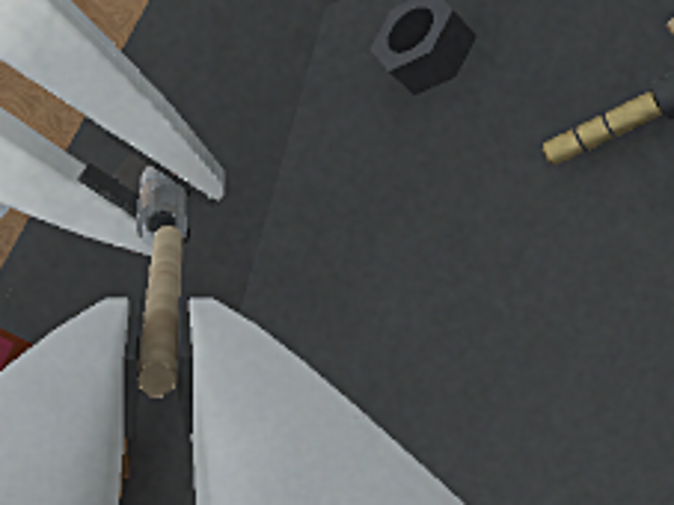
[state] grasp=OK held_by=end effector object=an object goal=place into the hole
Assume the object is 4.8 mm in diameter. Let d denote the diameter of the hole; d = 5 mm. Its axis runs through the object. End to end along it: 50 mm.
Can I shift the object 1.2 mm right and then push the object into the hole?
No. That move goes the wrong way. Swing the object's rear end 2° farther from the camera, pivoting on its tip. Shift the object 1.2 mm left. Then push it straight in.
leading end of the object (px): (168, 238)
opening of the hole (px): (162, 225)
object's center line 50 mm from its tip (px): (156, 379)
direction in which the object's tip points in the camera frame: [-0.08, -0.28, 0.96]
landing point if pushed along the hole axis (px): (168, 225)
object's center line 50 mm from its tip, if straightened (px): (165, 394)
